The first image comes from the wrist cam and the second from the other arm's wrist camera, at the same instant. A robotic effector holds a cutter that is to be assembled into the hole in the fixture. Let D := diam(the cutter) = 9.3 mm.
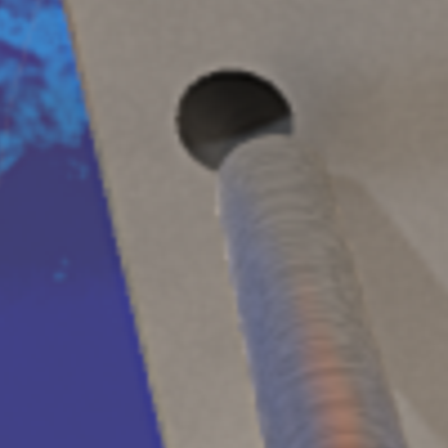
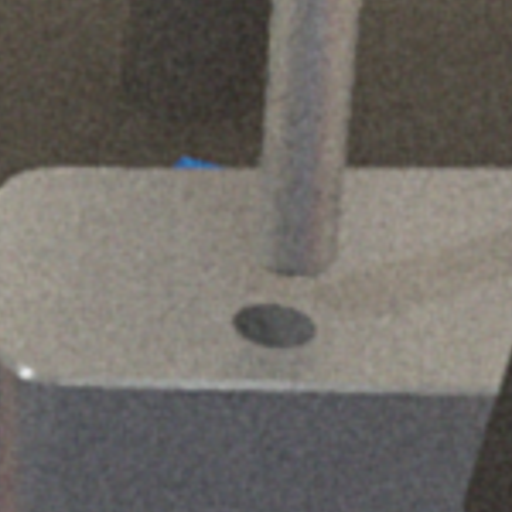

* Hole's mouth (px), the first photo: [235, 123]
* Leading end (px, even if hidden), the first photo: [272, 182]
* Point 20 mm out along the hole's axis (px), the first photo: [207, 245]
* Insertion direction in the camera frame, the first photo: [0.02, -0.57, 0.82]
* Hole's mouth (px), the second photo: [273, 325]
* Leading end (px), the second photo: [294, 266]
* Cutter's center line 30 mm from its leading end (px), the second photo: [314, 18]
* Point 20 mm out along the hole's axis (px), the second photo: [289, 178]
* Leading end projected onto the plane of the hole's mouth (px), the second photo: [289, 311]
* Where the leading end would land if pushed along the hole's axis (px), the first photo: [278, 146]

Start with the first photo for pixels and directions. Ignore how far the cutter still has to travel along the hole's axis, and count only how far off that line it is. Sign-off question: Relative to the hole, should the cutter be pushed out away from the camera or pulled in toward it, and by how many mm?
In toward the camera, 1 mm

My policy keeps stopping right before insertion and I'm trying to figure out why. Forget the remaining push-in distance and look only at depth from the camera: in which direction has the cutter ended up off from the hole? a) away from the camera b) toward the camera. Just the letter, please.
a

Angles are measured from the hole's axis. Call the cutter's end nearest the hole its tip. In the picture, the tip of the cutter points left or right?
left

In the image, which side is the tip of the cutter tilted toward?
Left

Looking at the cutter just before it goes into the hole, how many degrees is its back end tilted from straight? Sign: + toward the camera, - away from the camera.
+2.9°

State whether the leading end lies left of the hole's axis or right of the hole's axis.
Right

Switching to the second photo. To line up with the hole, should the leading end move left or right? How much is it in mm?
Left, 2 mm

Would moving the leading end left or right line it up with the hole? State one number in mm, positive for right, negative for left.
-2
